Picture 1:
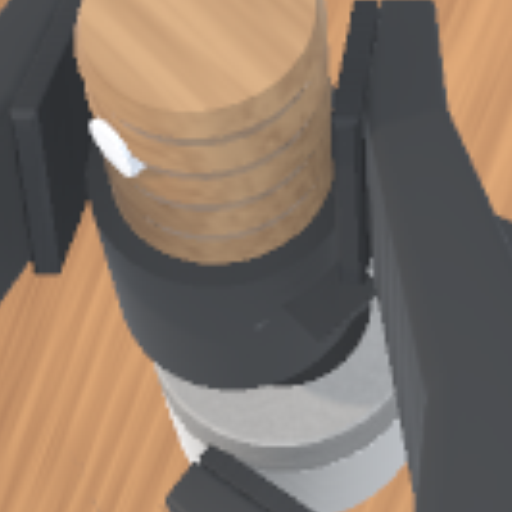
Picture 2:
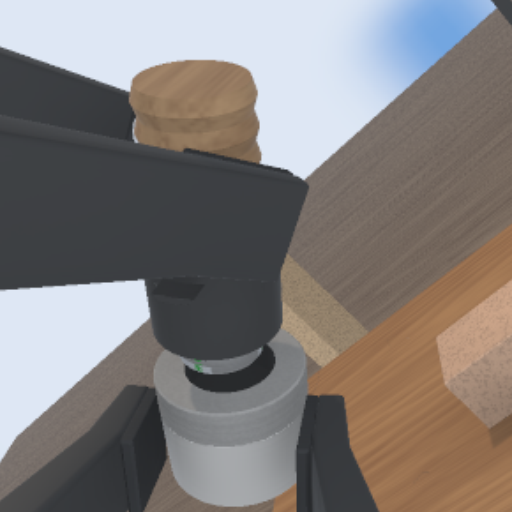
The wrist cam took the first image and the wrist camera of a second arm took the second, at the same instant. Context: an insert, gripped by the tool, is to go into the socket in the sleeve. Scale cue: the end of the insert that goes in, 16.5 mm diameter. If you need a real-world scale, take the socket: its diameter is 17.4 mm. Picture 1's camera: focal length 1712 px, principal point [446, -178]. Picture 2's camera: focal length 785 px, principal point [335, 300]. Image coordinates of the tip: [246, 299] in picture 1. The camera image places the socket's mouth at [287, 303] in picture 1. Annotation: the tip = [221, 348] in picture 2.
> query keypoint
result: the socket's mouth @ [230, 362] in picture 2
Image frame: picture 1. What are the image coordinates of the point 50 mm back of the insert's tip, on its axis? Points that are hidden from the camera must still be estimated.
[202, 32]
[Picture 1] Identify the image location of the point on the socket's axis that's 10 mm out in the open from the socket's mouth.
[280, 262]
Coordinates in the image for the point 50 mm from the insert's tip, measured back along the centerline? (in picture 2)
[194, 99]
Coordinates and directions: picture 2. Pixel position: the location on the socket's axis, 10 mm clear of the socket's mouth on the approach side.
[224, 320]
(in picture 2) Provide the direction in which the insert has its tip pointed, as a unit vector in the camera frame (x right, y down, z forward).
[0.00, 0.83, 0.56]
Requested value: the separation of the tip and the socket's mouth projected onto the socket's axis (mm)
0.7 mm
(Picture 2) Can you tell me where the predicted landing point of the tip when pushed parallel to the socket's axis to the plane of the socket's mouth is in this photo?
[221, 351]
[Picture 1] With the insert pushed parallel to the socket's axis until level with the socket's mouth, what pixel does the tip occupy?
[247, 302]
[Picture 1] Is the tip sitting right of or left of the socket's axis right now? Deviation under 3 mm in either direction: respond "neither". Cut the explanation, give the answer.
Left
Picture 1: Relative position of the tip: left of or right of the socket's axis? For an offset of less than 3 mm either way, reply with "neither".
Left
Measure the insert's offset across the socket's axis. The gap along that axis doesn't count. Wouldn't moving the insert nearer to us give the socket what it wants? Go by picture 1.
Yes
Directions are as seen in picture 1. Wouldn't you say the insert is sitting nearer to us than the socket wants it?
No
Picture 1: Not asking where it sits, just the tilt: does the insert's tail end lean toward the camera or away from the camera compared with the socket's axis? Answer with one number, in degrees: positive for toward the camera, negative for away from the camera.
-1
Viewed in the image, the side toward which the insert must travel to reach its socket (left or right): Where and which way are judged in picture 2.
Right
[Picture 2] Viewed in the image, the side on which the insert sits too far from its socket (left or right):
Left
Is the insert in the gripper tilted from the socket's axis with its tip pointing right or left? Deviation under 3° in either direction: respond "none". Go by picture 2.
none
